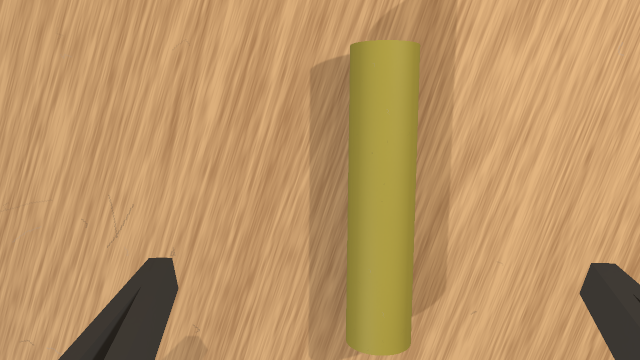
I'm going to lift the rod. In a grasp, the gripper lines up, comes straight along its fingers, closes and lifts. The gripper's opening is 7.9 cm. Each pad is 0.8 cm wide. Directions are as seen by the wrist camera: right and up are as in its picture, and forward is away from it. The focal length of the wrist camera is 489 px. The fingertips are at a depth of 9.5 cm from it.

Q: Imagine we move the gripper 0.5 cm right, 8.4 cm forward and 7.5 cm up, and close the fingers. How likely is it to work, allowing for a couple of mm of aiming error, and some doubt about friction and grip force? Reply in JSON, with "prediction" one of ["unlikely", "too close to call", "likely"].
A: {"prediction": "unlikely"}
